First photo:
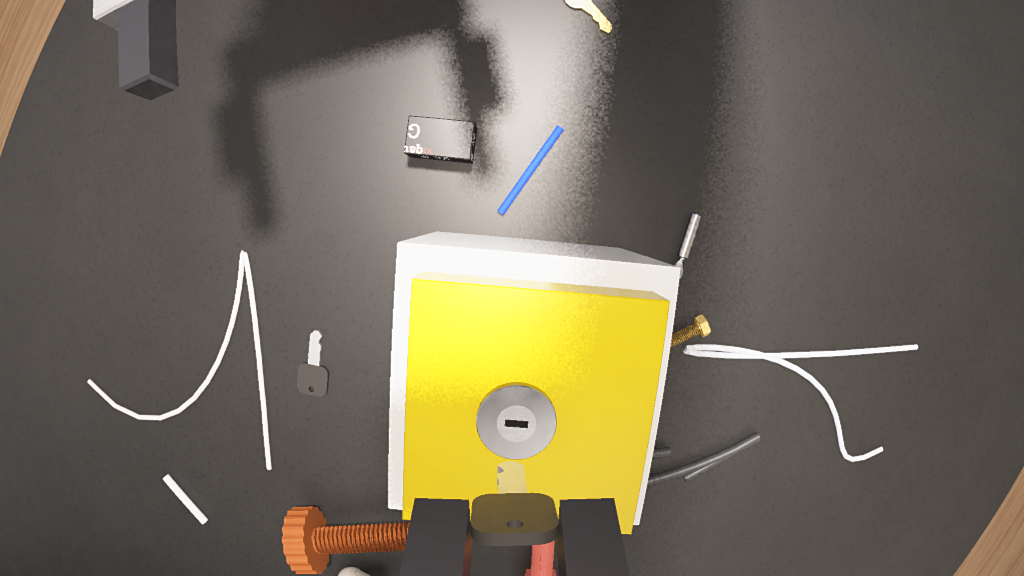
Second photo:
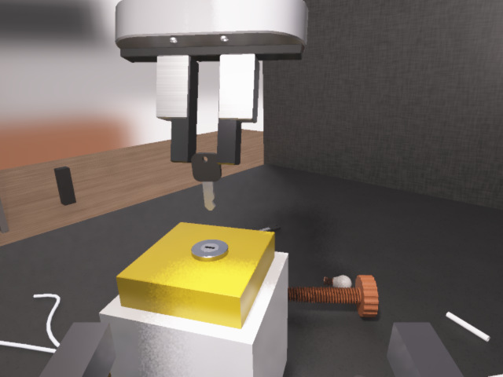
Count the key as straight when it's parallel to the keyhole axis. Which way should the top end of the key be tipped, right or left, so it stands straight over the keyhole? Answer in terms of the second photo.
It should be tipped right.
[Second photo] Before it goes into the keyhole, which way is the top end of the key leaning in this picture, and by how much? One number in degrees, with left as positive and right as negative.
2°
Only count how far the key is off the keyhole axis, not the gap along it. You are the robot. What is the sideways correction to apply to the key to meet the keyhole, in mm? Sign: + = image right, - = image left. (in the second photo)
-2.7 mm
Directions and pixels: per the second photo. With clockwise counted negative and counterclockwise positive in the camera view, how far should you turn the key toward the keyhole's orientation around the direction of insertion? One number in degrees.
-5°
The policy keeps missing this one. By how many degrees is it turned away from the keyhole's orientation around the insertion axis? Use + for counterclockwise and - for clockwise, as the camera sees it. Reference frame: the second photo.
5°
